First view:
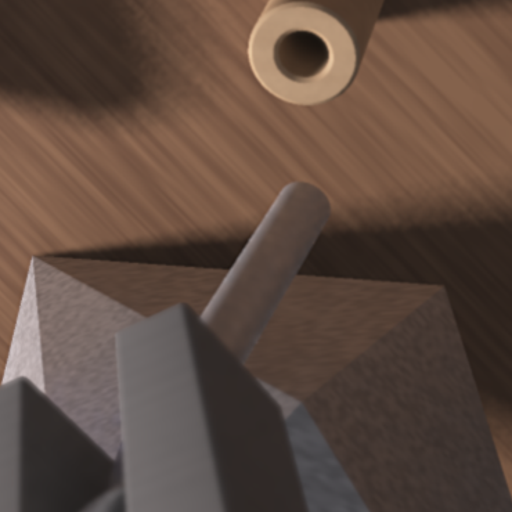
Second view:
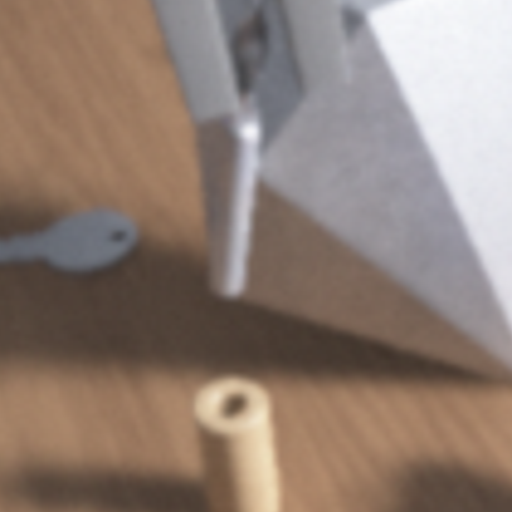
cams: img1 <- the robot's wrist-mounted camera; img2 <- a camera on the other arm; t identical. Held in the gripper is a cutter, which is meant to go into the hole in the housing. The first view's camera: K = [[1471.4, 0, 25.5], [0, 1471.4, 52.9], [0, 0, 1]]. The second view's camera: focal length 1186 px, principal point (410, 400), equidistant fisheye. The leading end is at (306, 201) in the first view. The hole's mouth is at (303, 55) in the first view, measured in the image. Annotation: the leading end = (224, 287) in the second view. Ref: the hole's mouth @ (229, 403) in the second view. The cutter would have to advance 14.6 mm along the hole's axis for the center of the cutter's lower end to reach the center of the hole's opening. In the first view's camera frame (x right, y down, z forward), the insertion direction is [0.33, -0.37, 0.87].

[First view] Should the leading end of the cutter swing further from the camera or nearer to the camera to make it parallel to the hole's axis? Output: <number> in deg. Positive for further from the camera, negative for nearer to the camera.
+8

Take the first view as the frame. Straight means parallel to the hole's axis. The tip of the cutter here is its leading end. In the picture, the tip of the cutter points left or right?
right

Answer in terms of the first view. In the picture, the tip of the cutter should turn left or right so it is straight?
left

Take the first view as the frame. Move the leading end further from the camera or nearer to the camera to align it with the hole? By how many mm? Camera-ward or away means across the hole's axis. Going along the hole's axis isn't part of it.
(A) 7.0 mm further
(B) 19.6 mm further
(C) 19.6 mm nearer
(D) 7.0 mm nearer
D

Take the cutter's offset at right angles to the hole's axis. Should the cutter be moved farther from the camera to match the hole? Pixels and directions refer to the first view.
No

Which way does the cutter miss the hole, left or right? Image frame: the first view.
right
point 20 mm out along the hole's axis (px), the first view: (263, 140)
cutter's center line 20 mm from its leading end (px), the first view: (229, 328)
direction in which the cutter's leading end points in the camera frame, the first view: [0.46, -0.44, 0.77]
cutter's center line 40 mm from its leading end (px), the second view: (250, 35)
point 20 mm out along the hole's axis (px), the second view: (214, 298)
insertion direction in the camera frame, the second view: [0.00, 0.72, 0.70]
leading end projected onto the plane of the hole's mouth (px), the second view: (234, 362)
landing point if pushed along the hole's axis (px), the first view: (331, 135)

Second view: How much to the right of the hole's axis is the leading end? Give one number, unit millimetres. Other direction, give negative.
+1.7

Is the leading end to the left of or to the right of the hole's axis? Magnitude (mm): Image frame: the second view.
right, 1.7 mm

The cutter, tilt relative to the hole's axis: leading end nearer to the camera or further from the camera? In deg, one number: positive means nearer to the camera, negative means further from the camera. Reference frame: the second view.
0
